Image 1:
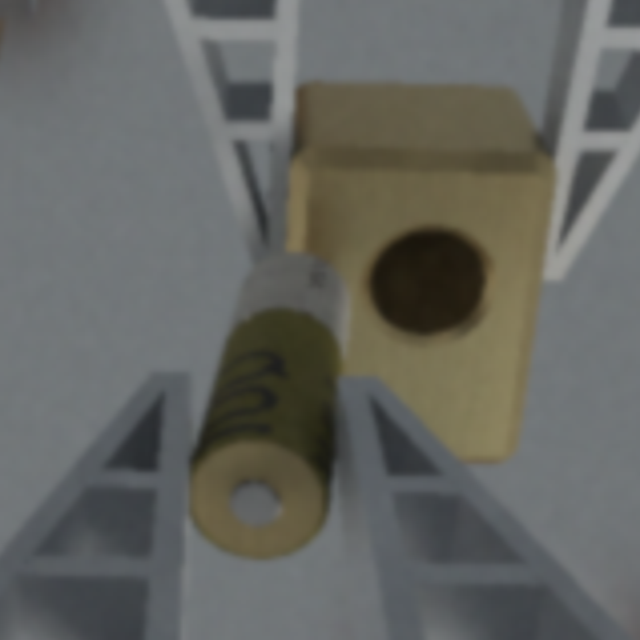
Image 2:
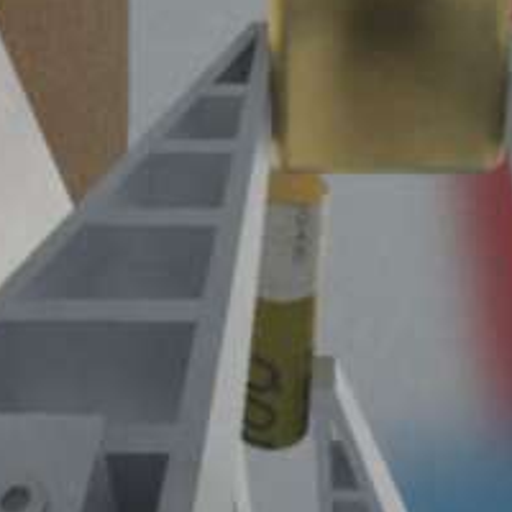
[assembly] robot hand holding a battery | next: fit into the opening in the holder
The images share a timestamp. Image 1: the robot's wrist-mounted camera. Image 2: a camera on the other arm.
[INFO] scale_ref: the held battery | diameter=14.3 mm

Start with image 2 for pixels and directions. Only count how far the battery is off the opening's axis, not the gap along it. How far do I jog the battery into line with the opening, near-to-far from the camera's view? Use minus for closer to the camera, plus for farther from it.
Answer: +1.4 mm

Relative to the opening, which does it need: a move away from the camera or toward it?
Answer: away

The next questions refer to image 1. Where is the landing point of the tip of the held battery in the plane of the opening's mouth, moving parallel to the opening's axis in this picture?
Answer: (293, 272)

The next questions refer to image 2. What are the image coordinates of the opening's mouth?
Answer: (394, 127)

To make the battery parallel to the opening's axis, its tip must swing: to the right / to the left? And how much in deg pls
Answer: 5° left

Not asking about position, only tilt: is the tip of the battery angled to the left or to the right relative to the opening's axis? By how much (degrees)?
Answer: 5° right

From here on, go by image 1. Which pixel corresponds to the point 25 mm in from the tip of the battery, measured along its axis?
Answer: (278, 387)

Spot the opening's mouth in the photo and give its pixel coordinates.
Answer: (428, 287)

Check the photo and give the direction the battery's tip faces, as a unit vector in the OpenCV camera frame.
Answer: [0.15, -0.45, 0.88]

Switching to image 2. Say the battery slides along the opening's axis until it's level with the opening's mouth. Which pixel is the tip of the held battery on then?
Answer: (285, 131)

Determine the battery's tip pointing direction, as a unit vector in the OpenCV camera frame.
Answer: [0.07, -0.95, -0.31]

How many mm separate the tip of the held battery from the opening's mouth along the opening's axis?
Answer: 9.9 mm

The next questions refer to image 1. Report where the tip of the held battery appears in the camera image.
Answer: (294, 303)

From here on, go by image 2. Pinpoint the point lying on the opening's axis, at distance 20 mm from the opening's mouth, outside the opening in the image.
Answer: (392, 231)

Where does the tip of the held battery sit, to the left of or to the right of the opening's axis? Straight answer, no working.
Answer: Left

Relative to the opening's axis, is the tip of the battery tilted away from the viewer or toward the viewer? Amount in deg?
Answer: 2° away

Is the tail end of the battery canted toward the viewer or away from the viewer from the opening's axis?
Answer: Toward

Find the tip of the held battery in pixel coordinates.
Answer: (287, 184)

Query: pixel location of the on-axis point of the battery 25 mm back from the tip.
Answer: (278, 310)

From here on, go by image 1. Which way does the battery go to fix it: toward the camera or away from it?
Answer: Away from the camera, 4.7 mm.
